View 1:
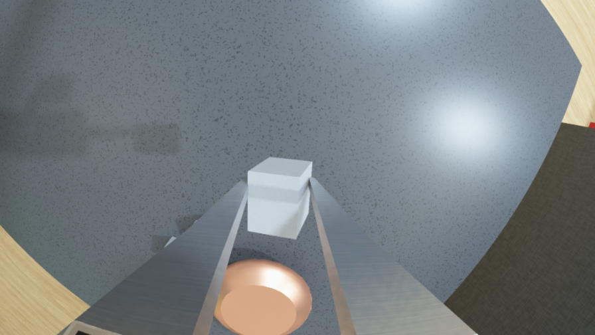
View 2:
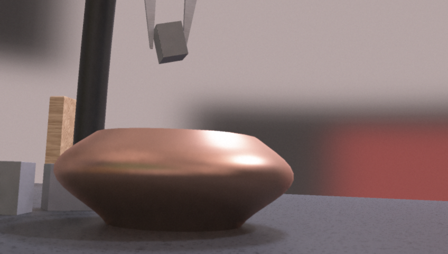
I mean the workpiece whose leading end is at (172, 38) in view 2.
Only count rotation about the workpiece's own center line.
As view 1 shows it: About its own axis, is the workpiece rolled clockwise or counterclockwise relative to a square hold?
clockwise
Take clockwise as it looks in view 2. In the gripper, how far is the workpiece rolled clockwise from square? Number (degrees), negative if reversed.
-15
